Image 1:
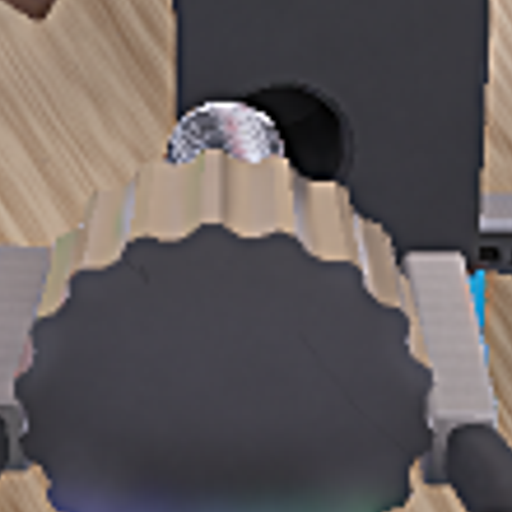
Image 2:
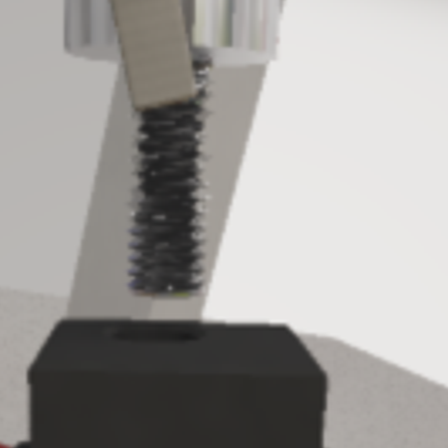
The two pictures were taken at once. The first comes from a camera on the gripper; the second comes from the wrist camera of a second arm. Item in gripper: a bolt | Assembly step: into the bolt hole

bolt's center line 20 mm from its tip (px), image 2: [168, 185]
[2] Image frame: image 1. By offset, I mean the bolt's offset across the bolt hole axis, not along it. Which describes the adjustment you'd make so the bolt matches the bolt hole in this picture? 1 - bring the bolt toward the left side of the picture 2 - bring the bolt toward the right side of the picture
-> 2
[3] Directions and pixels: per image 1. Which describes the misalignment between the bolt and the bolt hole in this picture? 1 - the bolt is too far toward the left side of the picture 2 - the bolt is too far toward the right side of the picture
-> 1
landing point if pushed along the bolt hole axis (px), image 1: [225, 135]
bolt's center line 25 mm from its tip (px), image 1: [224, 242]
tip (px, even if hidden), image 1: [224, 154]
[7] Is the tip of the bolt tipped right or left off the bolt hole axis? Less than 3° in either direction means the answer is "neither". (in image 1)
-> neither
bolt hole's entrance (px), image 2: [154, 331]
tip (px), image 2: [166, 292]
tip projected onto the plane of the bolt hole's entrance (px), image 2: [165, 324]
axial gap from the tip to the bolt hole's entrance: 6.4 mm
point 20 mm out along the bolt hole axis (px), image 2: [156, 223]
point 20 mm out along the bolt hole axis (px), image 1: [287, 214]
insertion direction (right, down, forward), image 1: [0.07, -0.29, 0.95]
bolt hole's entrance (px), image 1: [281, 149]
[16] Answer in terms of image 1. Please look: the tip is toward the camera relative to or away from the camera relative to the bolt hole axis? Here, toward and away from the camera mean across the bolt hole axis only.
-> toward
